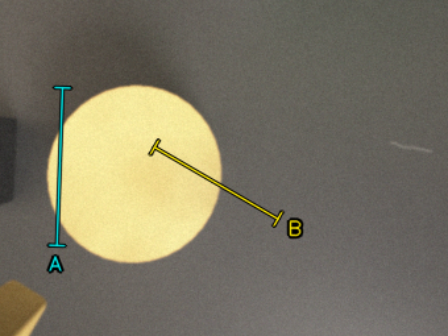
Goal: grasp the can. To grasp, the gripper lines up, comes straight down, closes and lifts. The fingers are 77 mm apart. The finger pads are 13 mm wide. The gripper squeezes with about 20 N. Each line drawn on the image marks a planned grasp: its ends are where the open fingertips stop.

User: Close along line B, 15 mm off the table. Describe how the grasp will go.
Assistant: A finger hits the can on the way in.
